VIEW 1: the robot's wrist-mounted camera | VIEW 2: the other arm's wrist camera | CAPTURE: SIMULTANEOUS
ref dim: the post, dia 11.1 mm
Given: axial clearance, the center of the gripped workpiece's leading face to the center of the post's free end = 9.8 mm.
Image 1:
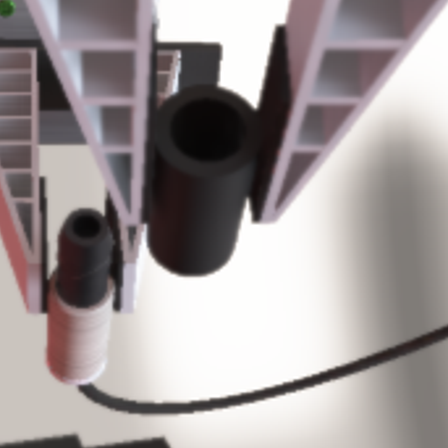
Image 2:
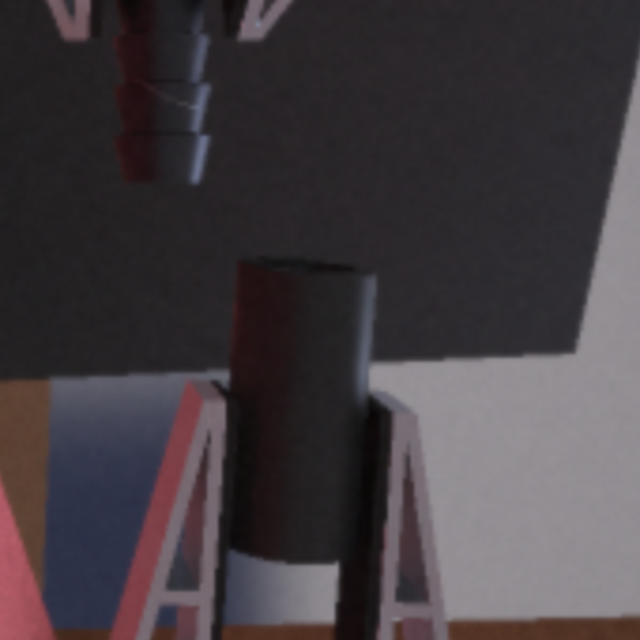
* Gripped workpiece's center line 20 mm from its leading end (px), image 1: (200, 179)
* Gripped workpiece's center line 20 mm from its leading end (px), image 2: (294, 429)
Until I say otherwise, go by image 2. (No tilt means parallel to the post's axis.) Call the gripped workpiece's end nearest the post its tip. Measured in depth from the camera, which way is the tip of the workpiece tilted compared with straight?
Toward the camera
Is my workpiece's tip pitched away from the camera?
No.
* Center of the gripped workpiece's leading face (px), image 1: (191, 237)
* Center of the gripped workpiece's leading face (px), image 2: (306, 265)
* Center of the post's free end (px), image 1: (86, 226)
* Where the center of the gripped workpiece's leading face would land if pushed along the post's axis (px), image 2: (306, 183)
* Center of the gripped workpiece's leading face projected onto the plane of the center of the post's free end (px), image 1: (184, 265)
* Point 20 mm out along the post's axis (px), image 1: (91, 164)
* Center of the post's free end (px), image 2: (161, 182)
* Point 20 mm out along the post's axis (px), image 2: (162, 357)
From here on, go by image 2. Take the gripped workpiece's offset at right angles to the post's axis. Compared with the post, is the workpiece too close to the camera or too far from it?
Too far
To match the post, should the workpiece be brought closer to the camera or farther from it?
Closer
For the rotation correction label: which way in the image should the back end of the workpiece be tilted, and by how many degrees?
Right, 4°
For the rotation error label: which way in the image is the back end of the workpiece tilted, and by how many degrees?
Left, 4°
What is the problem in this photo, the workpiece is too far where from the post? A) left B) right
B
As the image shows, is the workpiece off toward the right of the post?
Yes
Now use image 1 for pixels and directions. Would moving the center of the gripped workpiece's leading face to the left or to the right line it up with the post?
Left
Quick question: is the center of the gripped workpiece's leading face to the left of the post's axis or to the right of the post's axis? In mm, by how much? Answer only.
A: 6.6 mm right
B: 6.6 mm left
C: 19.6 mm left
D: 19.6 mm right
D
